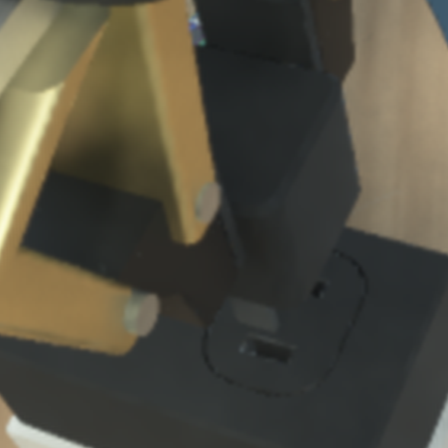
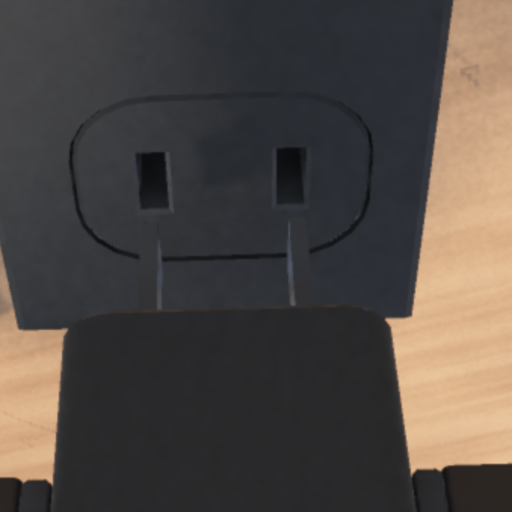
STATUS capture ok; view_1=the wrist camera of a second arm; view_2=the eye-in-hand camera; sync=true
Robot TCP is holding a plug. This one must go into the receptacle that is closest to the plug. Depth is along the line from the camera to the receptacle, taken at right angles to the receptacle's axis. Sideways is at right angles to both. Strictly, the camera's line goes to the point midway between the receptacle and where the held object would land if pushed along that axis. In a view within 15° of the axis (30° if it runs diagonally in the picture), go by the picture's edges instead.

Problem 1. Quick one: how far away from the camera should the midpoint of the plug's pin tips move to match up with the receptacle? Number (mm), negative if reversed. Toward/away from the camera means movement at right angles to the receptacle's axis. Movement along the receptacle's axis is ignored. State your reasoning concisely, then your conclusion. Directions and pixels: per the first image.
The first image: tip at [276, 290], receptacle at [284, 315]
The second image: tip at [223, 240], receptacle at [221, 182]
Let g be the gap along the axis, d the offset away from the first image's camera, and s the offset to the right in the first image
s ≈ 0.0 mm
In the first image it looks 4.0 mm out along the axis: 0.56 g + 0.83 d = 4.0
In the second image it looks 5.2 mm out along the axis: 0.72 g - 0.44 d + 0.53 s = 5.2
Solving: g = 7.2 mm, d = 0.0 mm
Final answer: 0.0
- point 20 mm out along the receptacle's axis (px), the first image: [260, 240]
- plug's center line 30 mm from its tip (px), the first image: [237, 166]
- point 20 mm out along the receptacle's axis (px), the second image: [228, 359]
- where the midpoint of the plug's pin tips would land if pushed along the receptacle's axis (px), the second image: [221, 182]
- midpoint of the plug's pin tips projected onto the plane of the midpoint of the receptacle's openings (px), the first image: [284, 315]
